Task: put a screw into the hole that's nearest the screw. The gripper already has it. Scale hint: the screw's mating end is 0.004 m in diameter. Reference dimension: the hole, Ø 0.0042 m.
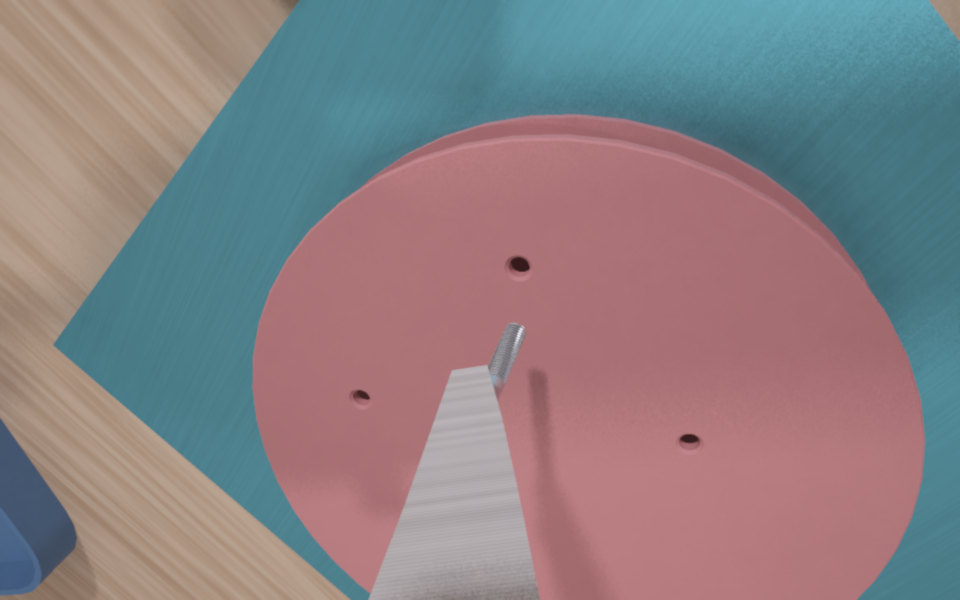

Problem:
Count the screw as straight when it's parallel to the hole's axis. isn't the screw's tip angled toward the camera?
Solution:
yes

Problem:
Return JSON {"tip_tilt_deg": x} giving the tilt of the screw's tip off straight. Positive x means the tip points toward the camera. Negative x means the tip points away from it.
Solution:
{"tip_tilt_deg": 11}

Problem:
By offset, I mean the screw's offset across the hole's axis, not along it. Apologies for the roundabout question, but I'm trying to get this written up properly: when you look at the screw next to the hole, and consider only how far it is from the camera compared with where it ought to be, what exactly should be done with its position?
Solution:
Move it closer to the camera

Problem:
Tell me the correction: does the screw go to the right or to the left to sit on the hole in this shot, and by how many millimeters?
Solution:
To the left, 4 millimeters
